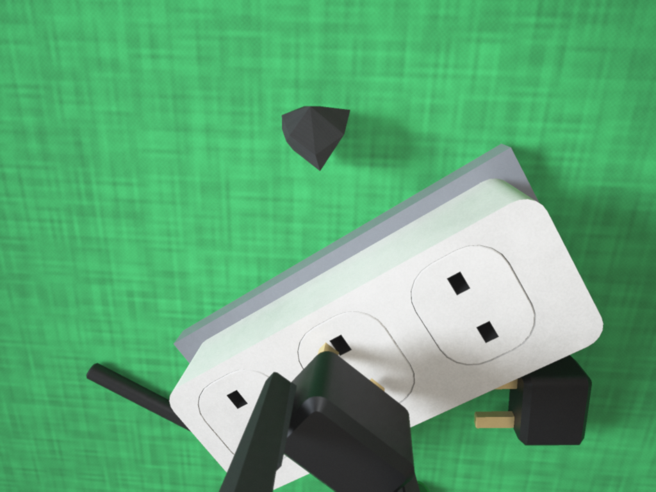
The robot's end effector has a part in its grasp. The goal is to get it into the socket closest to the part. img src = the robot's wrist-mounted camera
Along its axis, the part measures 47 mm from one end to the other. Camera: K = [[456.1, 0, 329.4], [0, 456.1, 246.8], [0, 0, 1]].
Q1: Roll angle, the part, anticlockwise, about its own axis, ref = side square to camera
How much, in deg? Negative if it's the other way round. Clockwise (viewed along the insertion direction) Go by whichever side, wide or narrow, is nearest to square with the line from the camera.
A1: -35
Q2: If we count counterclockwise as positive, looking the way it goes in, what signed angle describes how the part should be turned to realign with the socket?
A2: -18°
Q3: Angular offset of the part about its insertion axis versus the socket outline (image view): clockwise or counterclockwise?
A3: counterclockwise
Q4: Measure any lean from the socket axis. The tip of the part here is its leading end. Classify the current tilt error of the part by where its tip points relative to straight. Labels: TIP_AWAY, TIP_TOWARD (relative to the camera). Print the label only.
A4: TIP_AWAY
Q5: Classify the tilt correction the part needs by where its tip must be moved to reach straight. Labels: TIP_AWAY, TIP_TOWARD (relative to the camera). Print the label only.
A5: TIP_TOWARD
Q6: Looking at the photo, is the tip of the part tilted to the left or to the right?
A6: To the right.
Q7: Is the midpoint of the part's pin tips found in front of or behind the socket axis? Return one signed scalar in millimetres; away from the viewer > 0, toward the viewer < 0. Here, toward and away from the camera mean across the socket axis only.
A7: -1.1
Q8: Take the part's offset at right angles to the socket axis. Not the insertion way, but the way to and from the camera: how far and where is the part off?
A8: 1.1 mm too close to the camera
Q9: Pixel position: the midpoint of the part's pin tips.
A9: x=352, y=368
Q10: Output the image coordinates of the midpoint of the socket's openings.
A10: x=356, y=367
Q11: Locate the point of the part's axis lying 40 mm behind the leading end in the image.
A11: x=344, y=444
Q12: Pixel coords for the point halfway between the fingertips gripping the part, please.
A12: x=342, y=423
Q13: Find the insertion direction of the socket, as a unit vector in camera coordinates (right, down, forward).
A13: [0.06, -0.33, 0.94]
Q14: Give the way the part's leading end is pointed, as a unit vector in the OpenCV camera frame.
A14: [0.10, -0.30, 0.95]
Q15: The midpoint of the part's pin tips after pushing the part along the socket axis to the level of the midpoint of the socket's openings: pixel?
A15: x=352, y=364
